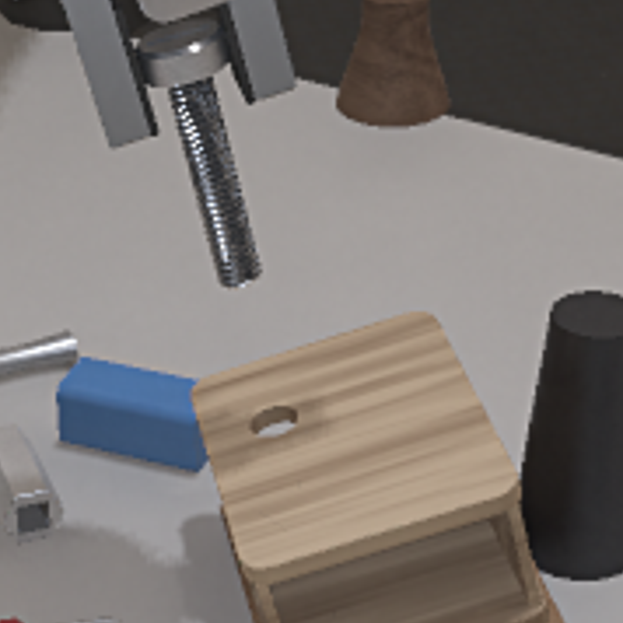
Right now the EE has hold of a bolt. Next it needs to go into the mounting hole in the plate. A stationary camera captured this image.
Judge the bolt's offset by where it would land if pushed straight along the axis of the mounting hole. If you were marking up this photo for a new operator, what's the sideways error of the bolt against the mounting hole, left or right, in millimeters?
Right, 2.6 mm
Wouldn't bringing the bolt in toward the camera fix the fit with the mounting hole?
No
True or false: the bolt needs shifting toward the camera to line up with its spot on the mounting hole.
False
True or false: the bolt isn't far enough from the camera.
True
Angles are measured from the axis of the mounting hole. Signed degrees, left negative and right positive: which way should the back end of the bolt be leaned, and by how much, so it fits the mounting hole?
-2°
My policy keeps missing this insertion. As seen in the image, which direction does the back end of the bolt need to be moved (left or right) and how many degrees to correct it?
Left, 2 degrees
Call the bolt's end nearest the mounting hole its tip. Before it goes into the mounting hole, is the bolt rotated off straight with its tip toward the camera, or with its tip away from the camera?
It's rotated with its tip toward the camera.
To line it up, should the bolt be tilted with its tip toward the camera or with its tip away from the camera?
Tilt it 5° with its tip away from the camera.
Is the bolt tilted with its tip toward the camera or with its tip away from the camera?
It's tilted 5° with its tip toward the camera.
